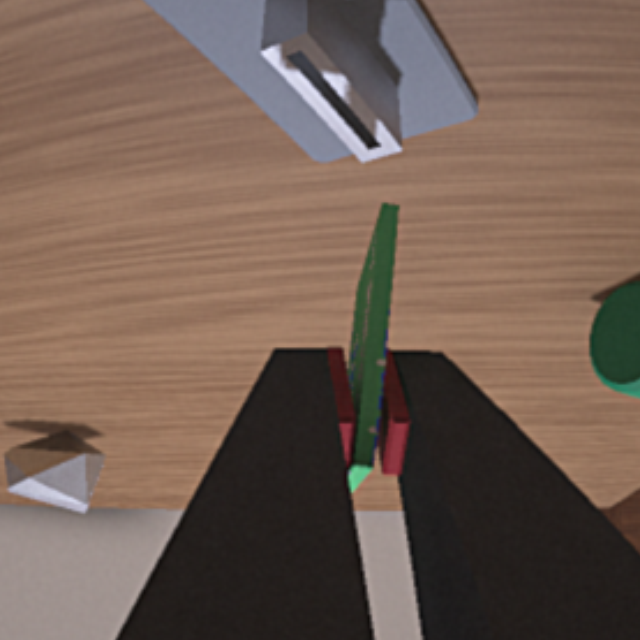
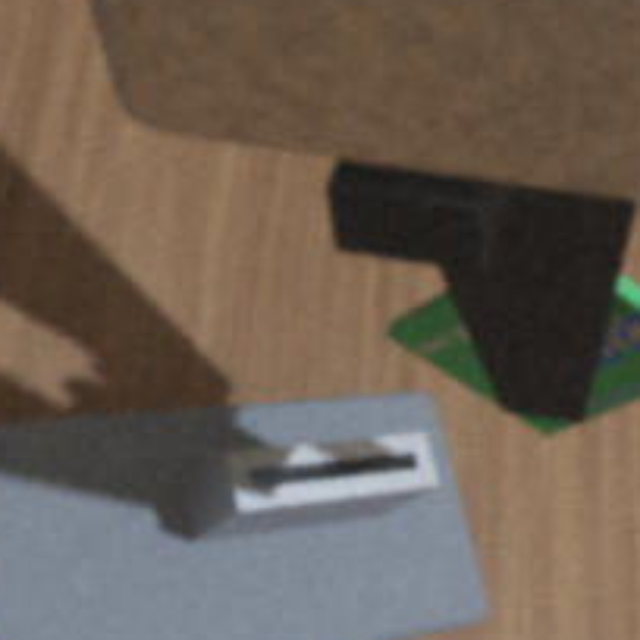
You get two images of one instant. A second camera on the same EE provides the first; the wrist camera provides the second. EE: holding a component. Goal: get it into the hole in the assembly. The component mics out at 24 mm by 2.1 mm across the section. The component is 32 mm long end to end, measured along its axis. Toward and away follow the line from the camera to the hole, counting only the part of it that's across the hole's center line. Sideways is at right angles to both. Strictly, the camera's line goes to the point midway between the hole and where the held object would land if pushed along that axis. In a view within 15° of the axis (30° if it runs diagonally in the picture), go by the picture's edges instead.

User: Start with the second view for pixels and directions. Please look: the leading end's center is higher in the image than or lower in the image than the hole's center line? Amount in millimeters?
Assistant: 0.4 mm higher

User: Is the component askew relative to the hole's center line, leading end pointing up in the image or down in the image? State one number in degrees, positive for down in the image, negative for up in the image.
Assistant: -4

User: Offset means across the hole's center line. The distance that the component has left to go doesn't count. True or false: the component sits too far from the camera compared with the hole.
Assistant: True

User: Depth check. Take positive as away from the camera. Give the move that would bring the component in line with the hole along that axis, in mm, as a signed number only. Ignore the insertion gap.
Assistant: -6.2

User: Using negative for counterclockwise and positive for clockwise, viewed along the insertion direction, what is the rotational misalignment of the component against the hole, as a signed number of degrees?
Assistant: +35°

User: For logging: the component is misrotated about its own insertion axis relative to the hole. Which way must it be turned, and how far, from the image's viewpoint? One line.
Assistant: counterclockwise 35 degrees

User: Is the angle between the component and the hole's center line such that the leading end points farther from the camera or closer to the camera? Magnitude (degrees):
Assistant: 4° farther
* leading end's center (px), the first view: [375, 250]
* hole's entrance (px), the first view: [337, 103]
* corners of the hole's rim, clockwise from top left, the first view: [285, 56], [300, 50], [382, 146], [368, 150]
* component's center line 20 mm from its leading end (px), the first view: [360, 390]
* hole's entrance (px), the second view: [337, 469]
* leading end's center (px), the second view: [469, 381]
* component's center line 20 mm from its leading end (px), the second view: [571, 332]
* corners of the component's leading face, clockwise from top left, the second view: [390, 321], [550, 422], [546, 437], [384, 336]
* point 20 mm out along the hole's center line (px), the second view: [422, 415]
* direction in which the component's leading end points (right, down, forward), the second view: [-0.59, 0.30, 0.75]
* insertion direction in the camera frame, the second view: [-0.59, 0.39, 0.70]
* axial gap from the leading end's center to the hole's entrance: 23.2 mm
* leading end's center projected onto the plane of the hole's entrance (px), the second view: [369, 445]
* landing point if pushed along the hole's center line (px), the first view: [372, 119]

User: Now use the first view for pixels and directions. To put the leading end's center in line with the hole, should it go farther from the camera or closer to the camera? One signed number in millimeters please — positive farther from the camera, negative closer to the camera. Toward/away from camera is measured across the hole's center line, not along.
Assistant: -3.7

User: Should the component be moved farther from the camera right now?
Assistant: No

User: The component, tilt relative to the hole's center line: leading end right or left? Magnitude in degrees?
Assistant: 6° right
